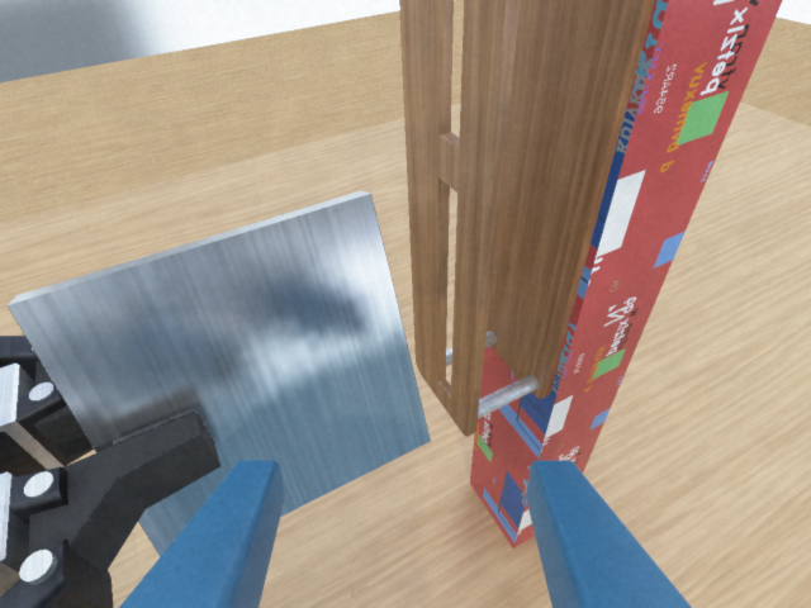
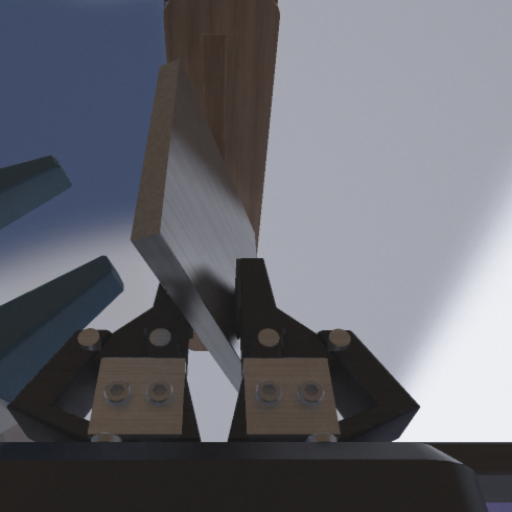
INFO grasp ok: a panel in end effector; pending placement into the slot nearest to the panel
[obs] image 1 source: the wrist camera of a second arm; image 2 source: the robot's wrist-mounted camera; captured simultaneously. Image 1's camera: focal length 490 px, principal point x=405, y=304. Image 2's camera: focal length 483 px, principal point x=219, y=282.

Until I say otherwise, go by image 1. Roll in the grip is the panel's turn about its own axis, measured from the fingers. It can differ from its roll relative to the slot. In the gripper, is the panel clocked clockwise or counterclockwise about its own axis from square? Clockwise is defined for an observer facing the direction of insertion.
counterclockwise

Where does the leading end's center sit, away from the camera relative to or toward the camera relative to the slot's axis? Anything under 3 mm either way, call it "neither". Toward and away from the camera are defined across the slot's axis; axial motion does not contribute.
neither

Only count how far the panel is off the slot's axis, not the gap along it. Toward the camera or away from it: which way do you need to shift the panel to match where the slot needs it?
Toward

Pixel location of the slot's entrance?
x=445, y=307

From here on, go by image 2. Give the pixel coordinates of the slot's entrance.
x=214, y=141

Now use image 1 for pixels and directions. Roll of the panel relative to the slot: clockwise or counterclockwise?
counterclockwise

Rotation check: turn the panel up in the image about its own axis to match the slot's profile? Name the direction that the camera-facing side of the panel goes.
no

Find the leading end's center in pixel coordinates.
x=399, y=327

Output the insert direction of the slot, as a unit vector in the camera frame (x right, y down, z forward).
[0.88, -0.35, 0.31]

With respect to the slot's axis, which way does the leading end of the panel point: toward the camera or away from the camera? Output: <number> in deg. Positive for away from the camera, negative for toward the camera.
0

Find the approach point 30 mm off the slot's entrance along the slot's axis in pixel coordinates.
x=338, y=351

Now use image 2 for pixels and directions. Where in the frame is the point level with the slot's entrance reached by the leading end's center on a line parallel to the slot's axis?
x=214, y=139

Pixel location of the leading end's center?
x=214, y=162

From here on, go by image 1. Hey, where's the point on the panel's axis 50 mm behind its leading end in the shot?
x=199, y=410

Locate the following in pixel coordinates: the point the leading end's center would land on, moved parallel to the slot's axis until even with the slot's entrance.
x=445, y=309

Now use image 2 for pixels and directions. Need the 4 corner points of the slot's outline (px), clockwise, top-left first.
x=203, y=35, x=225, y=35, x=221, y=218, x=205, y=217

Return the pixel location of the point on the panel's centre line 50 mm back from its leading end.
x=213, y=275

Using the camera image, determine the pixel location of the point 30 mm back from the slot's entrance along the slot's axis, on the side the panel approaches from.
x=213, y=195

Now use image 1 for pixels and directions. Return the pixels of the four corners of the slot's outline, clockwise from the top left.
x=440, y=180, x=456, y=194, x=449, y=396, x=438, y=382
